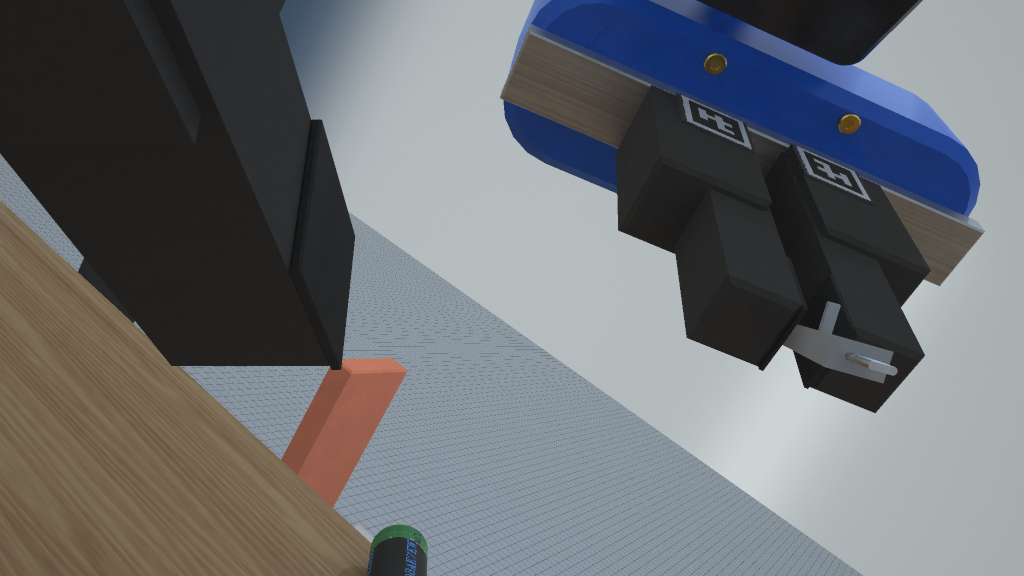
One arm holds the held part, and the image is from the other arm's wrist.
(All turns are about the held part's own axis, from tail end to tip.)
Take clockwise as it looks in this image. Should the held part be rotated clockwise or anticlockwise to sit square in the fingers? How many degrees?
6° clockwise

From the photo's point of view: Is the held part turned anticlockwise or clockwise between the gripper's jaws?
Anticlockwise

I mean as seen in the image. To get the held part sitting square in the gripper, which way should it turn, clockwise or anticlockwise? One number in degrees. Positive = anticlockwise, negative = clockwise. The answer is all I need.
-6

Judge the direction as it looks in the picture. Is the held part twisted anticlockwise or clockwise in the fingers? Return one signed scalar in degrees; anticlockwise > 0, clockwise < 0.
6

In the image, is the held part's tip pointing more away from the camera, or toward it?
Toward
